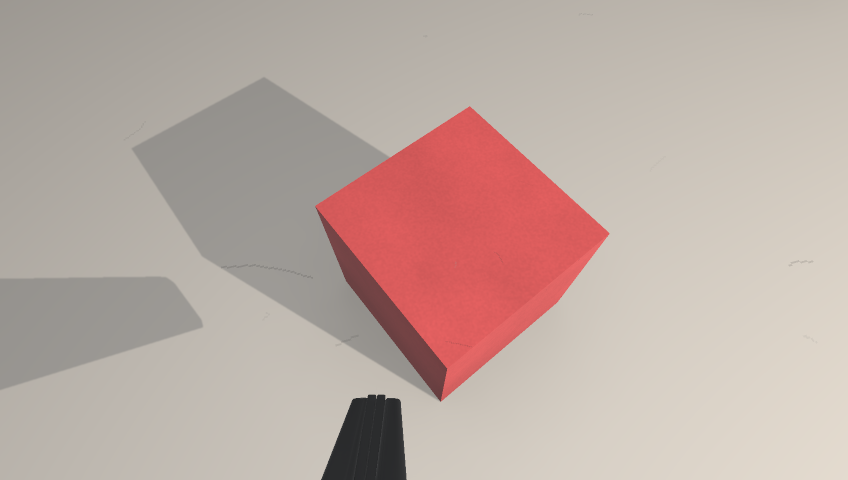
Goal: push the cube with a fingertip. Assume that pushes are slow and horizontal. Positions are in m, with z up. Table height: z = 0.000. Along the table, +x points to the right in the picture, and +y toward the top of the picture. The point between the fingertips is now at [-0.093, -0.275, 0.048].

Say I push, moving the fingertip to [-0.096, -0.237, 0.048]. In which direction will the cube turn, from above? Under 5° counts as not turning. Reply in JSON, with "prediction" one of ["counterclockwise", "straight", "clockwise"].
{"prediction": "clockwise"}
